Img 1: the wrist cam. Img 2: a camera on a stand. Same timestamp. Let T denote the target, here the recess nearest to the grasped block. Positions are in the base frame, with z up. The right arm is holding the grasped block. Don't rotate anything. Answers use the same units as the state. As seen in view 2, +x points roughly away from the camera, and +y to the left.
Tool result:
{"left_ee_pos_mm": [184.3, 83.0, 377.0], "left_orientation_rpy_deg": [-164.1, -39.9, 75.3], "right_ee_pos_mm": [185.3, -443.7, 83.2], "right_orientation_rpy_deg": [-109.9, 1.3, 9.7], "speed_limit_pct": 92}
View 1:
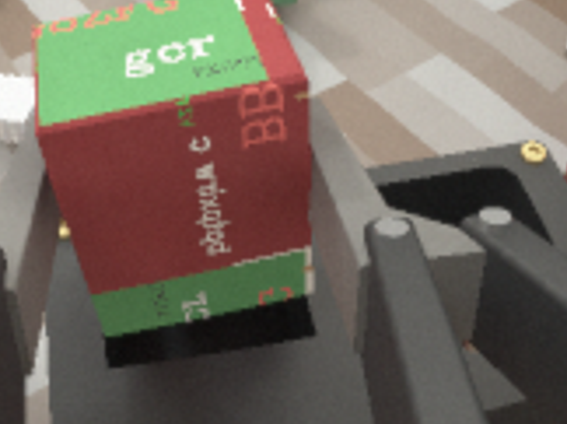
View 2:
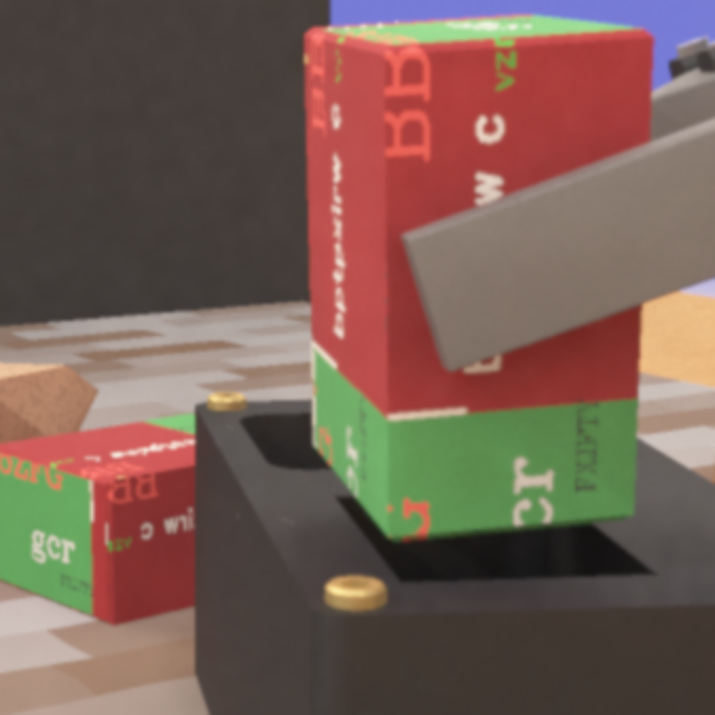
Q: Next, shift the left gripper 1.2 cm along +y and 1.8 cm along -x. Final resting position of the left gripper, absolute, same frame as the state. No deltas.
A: [166.3, 95.0, 377.0]
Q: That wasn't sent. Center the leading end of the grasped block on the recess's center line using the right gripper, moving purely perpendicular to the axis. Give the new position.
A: [186.3, -446.8, 83.2]
